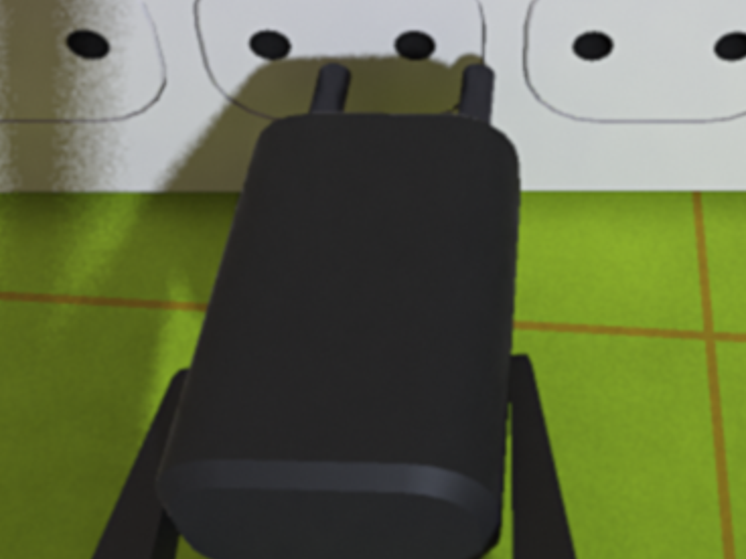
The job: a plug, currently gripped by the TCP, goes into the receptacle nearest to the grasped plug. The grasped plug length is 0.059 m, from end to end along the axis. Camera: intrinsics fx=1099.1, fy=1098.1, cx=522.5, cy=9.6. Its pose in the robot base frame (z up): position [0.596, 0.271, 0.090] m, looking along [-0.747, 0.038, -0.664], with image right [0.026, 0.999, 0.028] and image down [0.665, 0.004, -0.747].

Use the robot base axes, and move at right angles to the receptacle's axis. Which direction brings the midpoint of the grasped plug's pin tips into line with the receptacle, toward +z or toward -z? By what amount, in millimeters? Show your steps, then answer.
Move to the right ≈ -8.7 mm, along [0.00, 0.99, -0.14]
Move away from the viewer ≈ -1.0 mm, along [0.00, -0.14, -0.99]
z: -8.7 × -0.14 + -1.0 × -0.99 = 2.2 mm
=> 2.2 mm +z
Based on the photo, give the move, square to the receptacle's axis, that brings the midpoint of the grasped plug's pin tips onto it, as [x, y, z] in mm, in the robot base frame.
[0.0, -8.5, 2.2]
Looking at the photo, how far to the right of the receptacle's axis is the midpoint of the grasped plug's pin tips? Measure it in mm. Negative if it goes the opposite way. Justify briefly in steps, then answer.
Tip at (407, 72), receptacle at (342, 45)
Gap along the axis ≈ 2.7 mm
Pushed straight in, it lands at (408, 57)
Its miss has a component of 66.4 px to the right
Scale that way ≈ 7.6 px/mm
Offset = 66.4 / 7.6 = 8.7 mm
=> +8.7
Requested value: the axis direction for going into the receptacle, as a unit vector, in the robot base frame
[-1.00, 0.00, 0.00]
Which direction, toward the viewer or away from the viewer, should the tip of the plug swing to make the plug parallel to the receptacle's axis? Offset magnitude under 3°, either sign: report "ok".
ok
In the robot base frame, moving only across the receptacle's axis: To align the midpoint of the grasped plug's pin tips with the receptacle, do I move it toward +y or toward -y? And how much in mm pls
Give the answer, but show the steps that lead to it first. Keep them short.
Move to the right ≈ -8.7 mm, along [0.00, 0.99, -0.14]
Move away from the viewer ≈ -1.0 mm, along [0.00, -0.14, -0.99]
y: -8.7 × 0.99 + -1.0 × -0.14 = -8.5 mm
=> 8.5 mm -y
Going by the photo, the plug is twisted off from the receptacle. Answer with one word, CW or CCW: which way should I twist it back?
CW
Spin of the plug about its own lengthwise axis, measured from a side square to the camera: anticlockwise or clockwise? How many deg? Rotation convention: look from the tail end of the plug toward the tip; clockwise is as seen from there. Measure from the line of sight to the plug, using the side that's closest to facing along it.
13° anticlockwise
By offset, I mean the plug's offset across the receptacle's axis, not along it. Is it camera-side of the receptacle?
No.
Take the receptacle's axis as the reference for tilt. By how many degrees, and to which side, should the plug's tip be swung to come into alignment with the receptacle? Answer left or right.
4 degrees, left
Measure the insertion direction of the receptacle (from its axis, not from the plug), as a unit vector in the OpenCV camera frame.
[-0.03, -0.66, 0.75]
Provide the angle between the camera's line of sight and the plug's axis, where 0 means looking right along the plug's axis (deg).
46
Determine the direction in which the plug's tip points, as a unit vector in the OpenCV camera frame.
[0.04, -0.67, 0.74]
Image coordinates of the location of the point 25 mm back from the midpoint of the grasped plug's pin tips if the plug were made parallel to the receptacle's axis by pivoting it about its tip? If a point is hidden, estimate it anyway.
(395, 226)
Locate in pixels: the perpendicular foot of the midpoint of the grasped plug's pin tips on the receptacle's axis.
(340, 60)
